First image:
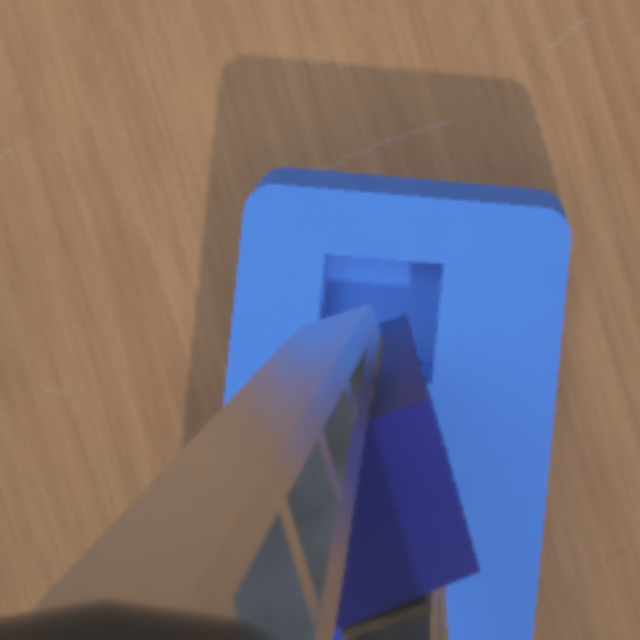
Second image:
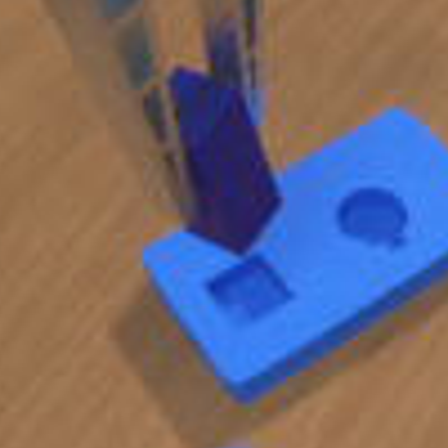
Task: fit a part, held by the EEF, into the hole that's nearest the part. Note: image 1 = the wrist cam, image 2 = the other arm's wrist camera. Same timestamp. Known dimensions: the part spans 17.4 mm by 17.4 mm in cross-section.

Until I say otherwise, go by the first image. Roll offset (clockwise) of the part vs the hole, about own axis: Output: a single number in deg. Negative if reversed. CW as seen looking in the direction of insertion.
-23
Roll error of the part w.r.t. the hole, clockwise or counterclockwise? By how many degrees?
counterclockwise, 23°
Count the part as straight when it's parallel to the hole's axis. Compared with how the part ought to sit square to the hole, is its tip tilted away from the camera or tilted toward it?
Away from the camera
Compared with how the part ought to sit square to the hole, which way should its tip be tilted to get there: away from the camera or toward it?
Toward it
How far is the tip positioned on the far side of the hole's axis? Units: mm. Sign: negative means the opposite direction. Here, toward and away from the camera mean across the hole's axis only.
-0.1
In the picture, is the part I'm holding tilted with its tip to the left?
Yes
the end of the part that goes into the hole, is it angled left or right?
left
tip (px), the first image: (361, 403)
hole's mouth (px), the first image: (377, 318)
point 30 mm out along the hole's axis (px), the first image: (362, 393)
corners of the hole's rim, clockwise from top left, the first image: (325, 254), (442, 264), (430, 382), (313, 373)
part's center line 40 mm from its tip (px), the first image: (370, 514)
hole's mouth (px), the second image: (248, 290)
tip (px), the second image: (234, 217)
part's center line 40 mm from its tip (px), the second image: (185, 107)
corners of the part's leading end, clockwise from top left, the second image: (226, 179), (283, 203), (242, 258), (185, 231)
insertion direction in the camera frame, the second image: [0.01, 0.68, 0.74]
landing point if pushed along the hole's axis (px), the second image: (248, 290)
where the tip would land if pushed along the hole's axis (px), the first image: (378, 318)
